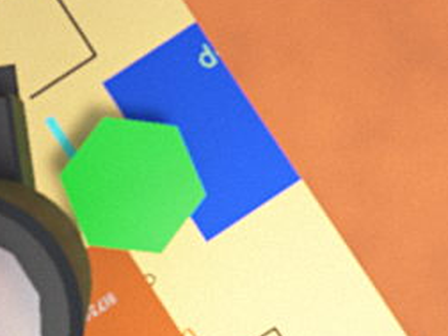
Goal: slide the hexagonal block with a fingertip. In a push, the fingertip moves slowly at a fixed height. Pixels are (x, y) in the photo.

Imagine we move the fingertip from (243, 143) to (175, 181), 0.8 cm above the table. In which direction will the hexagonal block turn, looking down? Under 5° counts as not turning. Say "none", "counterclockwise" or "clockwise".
clockwise

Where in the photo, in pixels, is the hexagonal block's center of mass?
(132, 184)

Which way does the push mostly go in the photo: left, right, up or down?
left
